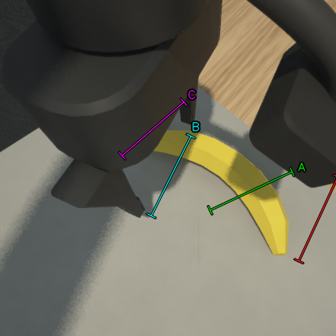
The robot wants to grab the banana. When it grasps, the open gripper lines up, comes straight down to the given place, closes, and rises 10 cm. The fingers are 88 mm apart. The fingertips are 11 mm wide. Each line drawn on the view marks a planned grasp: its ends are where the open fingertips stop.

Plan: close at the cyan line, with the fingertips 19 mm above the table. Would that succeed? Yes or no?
No
